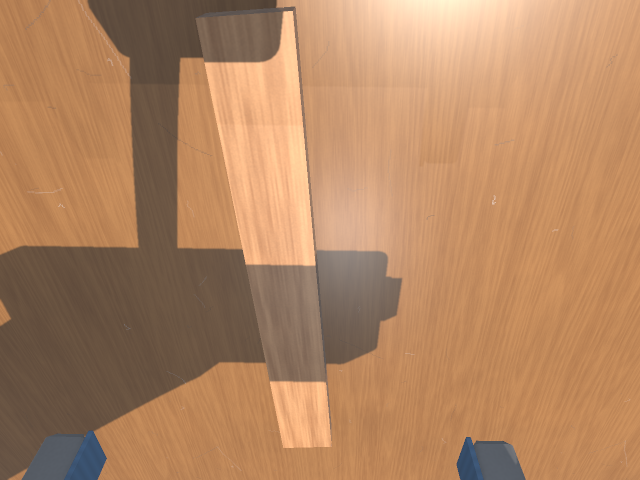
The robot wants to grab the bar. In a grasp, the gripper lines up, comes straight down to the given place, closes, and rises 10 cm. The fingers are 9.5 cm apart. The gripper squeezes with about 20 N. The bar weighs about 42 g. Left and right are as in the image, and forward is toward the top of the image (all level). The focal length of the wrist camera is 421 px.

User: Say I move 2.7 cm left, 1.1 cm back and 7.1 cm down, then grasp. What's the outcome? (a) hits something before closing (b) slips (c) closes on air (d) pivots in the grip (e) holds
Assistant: e
